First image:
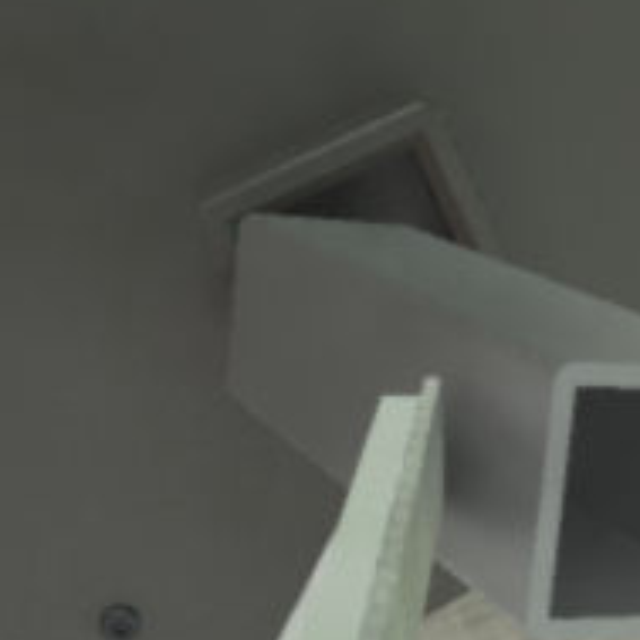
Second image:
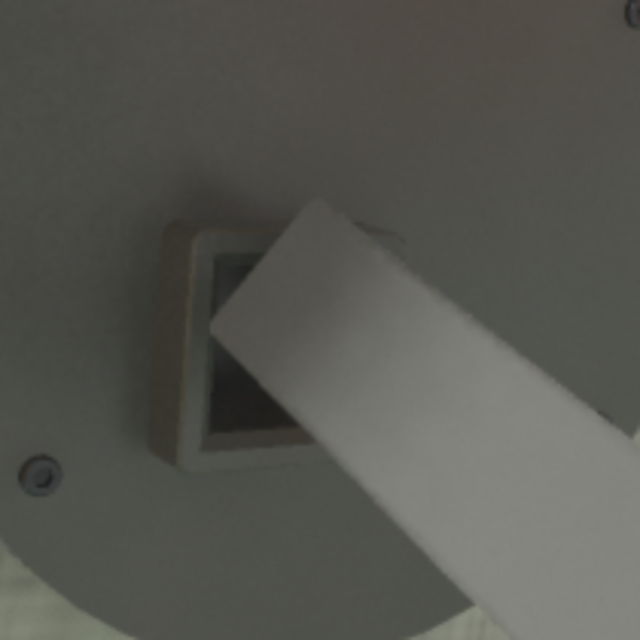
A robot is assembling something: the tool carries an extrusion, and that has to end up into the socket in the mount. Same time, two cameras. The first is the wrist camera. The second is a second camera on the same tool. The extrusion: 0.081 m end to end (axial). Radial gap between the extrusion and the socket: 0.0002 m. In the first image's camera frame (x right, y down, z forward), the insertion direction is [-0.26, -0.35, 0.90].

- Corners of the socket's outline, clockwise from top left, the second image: [227, 268], [374, 267], [361, 426], [214, 437]
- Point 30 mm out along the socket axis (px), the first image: [404, 346]
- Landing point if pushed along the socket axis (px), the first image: [320, 300]
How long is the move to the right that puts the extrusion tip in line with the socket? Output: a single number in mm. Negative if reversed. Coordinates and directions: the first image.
6.5
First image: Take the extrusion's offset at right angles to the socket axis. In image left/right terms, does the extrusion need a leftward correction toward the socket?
No
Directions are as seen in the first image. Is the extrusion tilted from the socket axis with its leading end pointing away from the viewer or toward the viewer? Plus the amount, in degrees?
0.5° away
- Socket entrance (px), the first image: [372, 271]
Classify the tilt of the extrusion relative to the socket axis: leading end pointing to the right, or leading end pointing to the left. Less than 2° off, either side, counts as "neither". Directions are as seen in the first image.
Left
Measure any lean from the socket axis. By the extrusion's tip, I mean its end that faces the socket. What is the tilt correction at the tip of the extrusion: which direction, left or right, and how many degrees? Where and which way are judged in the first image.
Right, 13.7°
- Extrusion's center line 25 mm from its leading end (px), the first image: [401, 354]
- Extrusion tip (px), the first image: [323, 311]
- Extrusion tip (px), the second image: [315, 303]
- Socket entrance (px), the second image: [296, 350]
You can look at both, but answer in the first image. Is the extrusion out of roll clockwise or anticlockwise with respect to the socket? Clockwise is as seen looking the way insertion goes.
Clockwise
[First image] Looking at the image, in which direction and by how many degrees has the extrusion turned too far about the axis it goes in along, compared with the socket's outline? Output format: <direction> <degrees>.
clockwise 32.5
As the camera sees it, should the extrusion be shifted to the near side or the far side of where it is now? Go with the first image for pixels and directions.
the near side
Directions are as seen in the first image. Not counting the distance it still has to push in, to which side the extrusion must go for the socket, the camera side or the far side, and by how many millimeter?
To the camera side, 1.2 mm.
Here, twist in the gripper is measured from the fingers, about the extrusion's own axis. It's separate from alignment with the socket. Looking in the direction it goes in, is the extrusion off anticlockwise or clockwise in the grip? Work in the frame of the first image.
clockwise
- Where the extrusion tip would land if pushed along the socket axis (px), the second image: [297, 297]
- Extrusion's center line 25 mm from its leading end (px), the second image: [420, 396]
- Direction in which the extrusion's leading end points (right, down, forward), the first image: [-0.47, -0.25, 0.85]
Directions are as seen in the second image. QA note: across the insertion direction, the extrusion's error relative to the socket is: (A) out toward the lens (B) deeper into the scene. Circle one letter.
A
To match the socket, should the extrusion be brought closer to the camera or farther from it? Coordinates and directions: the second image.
Farther
